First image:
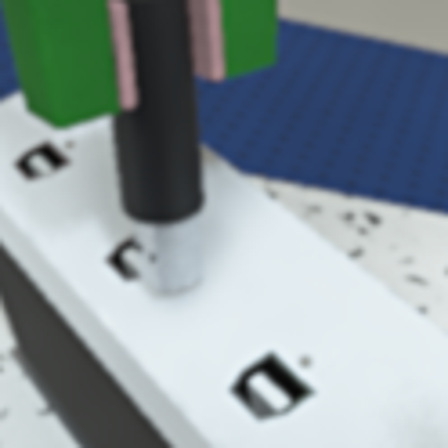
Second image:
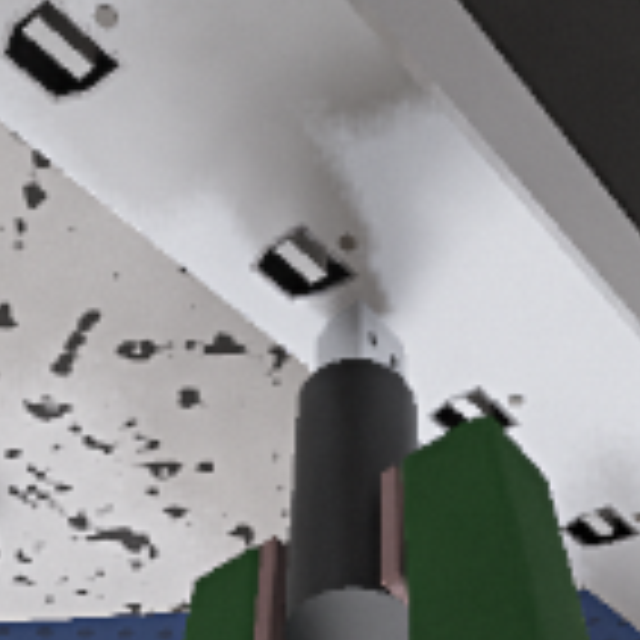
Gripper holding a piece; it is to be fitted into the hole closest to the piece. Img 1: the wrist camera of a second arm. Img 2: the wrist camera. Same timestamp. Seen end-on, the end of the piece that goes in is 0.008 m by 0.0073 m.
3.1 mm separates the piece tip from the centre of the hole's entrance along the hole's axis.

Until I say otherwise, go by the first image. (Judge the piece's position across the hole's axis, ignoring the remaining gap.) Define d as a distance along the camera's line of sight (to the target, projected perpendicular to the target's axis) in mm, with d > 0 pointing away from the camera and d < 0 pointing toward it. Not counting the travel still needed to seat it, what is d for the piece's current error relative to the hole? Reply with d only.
-9

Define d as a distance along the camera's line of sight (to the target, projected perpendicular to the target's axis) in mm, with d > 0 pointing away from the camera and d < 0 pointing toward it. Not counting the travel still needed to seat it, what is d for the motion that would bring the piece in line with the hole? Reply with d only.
9

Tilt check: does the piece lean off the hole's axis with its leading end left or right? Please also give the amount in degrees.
5.9° left

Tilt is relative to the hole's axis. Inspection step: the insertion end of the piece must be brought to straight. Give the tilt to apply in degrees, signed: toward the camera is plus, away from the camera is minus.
-14.6°

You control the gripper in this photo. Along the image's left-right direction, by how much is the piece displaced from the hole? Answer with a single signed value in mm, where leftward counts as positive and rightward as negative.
-4 mm

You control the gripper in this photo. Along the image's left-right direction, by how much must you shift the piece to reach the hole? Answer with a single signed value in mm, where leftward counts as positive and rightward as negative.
+4 mm
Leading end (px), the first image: [170, 277]
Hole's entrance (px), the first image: [137, 257]
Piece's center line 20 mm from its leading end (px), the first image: [158, 157]
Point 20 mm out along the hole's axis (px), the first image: [114, 163]
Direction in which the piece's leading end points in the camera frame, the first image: [0.10, 0.91, 0.40]
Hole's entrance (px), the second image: [299, 267]
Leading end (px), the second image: [357, 338]
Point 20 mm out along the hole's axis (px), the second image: [286, 418]
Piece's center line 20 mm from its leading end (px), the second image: [356, 453]
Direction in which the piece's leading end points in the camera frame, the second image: [0.00, -0.72, 0.70]
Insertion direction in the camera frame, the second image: [0.04, -0.88, 0.48]
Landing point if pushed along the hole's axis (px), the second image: [358, 316]
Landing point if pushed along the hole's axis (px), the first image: [173, 291]
